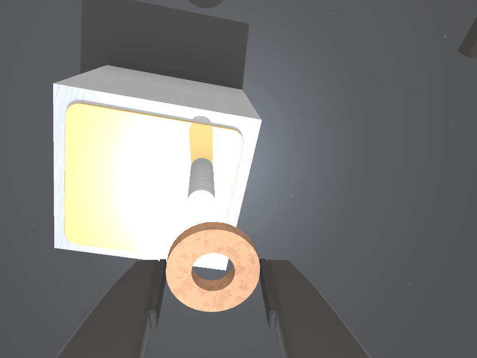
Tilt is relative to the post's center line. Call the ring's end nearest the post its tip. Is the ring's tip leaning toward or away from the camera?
It's leaning away from the camera.
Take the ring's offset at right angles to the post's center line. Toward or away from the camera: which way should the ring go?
Away from the camera
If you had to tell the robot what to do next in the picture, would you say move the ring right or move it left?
I'd say move it left.
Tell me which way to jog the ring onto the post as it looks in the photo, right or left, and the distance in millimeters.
Left, 3.5 millimeters
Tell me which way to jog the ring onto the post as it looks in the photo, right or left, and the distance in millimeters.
Left, 3.5 millimeters
